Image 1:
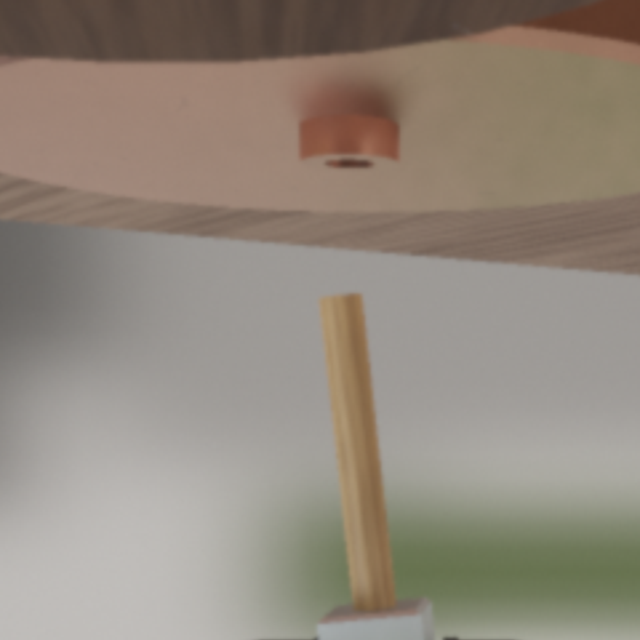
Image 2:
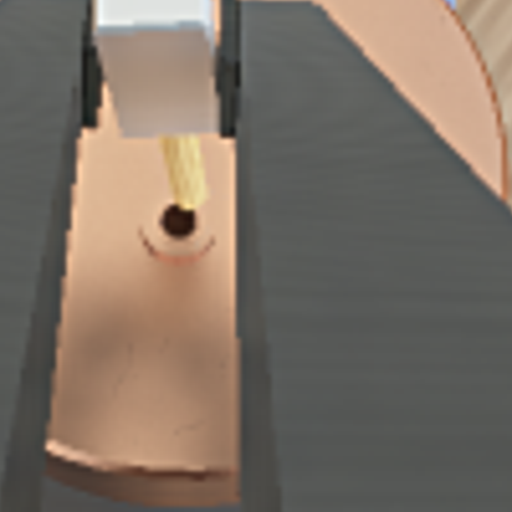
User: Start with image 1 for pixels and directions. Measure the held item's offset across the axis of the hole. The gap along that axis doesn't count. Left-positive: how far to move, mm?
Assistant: -1.0 mm
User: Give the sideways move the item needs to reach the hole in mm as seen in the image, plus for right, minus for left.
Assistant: +1.0 mm
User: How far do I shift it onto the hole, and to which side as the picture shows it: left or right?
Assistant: 1.0 mm to the right
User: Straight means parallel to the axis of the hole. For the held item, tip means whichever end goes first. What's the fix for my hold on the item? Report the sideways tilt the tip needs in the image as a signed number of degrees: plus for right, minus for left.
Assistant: 6°
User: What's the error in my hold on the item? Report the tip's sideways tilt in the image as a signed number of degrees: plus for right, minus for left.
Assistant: -6°
